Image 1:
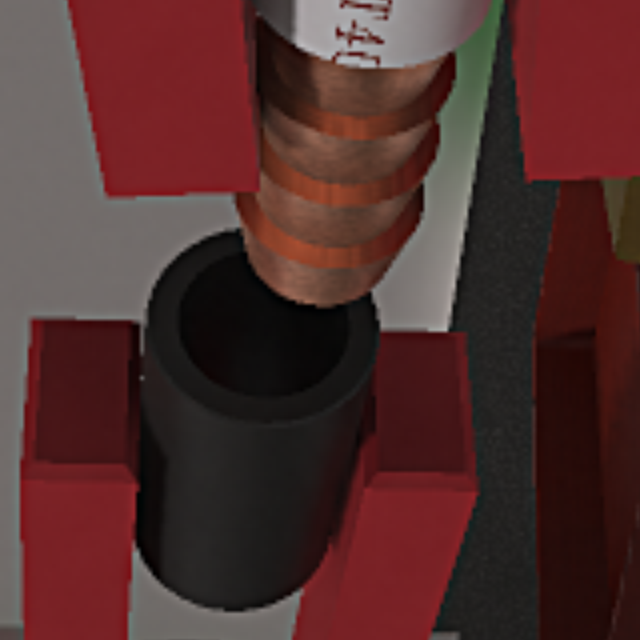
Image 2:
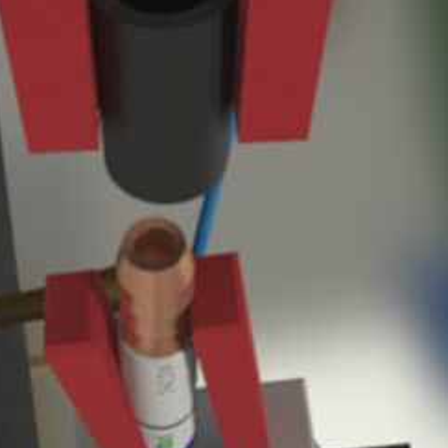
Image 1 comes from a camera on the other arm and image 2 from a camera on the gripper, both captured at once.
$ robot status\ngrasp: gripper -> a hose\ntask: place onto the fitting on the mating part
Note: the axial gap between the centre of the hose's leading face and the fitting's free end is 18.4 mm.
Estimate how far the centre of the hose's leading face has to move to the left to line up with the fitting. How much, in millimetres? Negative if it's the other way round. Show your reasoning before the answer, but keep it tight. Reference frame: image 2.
Leading end at [166, 155], fitting at [153, 243]
Gap along the axis ≈ 18.4 mm
Pushed straight on, it lands at [167, 218]
Its miss has a component of 14.4 px to the right
Scale that way ≈ 5.81 px/mm
Offset = 14.4 / 5.81 = 2.5 mm
Answer: 2.5

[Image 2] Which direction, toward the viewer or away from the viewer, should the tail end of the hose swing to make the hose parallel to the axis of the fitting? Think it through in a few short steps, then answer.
Leading end at [166, 155]
30 mm back along its center line: [163, 14]
If it were straight, that would be at [163, 19]
The difference has a component of 4.5 px away from the viewer
At about 5.3 px/mm, that's 4.5 / 5.3 = 0.8 mm
Its tail end leans asin(0.8 / 30) = 2° that way, so its leading end points toward the viewer
Answer: Toward

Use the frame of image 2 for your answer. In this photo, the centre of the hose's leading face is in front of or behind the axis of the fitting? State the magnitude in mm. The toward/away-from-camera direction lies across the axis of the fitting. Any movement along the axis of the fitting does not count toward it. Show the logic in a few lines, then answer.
Image 2: leading end at [166, 155], fitting at [153, 243]
Image 1: leading end at [264, 322], fitting at [318, 244]
Let g be the gap along the axis, d the offset away from image 2's camera, and s the offset to the right in image 2
s ≈ 2.5 mm
In image 2 it looks 13.9 mm out along the axis: 0.53 g + 0.85 d - 0.01 s = 13.9
In image 1 it looks 7.2 mm out along the axis: 0.59 g - 0.79 d + 0.15 s = 7.2
Solving: g = 18.3 mm, d = 5.0 mm
Answer: Behind, 5.0 mm

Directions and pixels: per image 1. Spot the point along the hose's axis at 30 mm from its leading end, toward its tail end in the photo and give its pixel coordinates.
[237, 486]

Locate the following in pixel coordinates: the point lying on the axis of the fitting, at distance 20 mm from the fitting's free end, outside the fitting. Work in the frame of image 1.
[293, 383]

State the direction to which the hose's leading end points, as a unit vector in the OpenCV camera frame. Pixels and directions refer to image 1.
[0.13, -0.58, -0.81]

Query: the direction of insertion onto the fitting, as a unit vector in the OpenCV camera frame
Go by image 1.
[0.12, -0.60, -0.79]

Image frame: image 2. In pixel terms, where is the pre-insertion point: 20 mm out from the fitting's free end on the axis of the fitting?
[151, 175]

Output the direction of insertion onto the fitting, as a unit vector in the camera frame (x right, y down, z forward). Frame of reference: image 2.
[0.01, 0.61, 0.79]

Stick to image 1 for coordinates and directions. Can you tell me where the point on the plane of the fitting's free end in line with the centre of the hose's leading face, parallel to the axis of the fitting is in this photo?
[283, 191]
